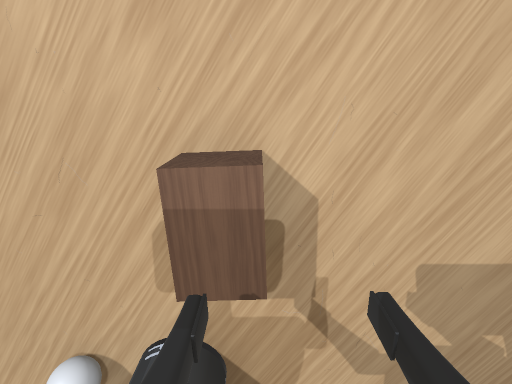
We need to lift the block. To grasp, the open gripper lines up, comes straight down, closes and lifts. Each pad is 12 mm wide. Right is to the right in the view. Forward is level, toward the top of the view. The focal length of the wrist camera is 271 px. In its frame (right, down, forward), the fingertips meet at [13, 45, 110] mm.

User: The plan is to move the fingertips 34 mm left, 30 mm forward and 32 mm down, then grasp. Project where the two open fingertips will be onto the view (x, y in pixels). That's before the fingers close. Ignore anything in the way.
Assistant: [146, 208] and [280, 206]

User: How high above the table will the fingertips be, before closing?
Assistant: 31 mm

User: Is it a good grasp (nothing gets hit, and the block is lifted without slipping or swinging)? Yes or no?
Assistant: Yes

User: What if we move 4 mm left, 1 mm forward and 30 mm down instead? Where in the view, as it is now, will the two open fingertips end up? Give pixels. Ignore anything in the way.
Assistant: [210, 262] and [337, 260]
